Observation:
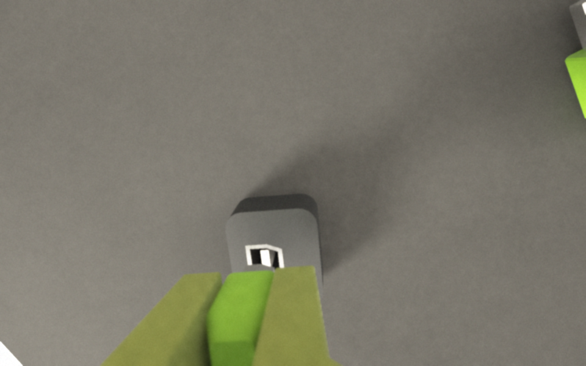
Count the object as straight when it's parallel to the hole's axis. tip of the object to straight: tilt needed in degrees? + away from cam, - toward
-5°

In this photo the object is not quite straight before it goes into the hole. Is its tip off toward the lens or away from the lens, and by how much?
Away from the lens, 5°

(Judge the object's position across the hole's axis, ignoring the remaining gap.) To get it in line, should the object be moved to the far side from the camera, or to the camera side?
To the far side from the camera, 1 mm.

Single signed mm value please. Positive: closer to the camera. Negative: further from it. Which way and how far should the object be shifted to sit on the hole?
-1
